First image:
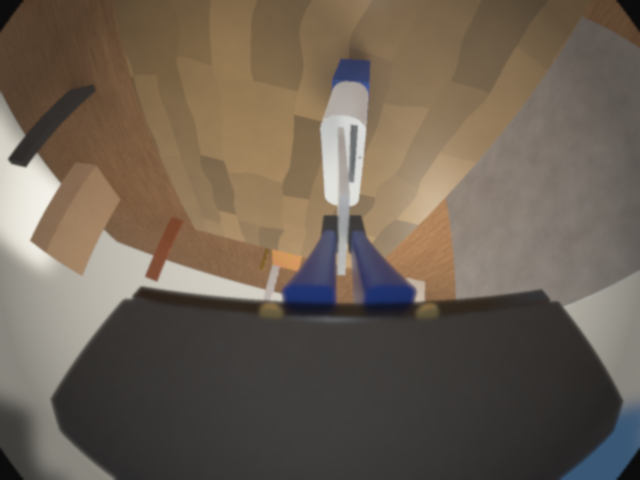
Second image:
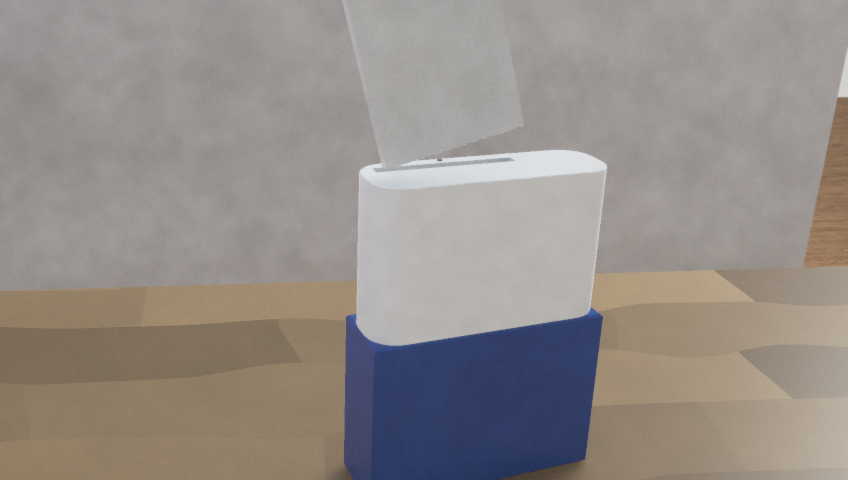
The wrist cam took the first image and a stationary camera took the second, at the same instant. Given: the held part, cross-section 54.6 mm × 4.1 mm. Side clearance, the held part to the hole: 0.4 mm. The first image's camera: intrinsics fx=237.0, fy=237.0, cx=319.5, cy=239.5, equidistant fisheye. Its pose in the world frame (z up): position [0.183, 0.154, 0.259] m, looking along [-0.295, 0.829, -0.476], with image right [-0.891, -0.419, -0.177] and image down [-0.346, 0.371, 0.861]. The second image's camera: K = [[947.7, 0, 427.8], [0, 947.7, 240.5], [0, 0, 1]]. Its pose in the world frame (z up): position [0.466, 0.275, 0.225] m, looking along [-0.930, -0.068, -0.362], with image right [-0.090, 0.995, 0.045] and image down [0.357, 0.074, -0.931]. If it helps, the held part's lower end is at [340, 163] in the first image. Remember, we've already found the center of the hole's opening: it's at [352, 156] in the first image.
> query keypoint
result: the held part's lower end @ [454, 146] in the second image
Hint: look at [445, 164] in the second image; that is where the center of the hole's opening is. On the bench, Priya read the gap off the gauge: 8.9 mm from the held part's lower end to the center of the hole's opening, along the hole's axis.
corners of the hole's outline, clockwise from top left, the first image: [350, 124], [358, 125], [354, 183], [348, 182]
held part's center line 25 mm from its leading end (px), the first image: [341, 183]
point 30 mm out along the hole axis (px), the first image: [348, 186]
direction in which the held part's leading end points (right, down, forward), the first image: [0.05, -0.74, 0.67]
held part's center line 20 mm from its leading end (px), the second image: [443, 91]
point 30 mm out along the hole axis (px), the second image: [450, 82]
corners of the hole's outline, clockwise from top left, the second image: [371, 168], [509, 157], [516, 160], [376, 172]
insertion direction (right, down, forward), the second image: [-0.04, 0.93, 0.36]
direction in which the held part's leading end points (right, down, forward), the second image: [0.21, 0.92, 0.32]
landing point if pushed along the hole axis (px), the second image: [453, 170]
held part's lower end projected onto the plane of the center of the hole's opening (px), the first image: [341, 155]
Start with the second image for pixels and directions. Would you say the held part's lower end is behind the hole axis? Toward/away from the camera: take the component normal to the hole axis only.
no
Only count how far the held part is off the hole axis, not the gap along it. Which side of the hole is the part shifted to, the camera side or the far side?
The camera side, 7 mm.
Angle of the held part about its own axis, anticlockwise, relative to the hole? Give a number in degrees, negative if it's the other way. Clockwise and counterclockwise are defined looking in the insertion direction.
+1
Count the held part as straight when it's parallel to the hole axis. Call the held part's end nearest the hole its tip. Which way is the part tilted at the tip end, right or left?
Right
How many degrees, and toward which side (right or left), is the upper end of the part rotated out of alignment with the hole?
15° to the left
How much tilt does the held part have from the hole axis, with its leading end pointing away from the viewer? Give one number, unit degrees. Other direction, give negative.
-2
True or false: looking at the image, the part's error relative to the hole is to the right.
True
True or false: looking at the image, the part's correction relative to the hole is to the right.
False
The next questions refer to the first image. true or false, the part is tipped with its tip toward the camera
false
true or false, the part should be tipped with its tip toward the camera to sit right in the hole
true
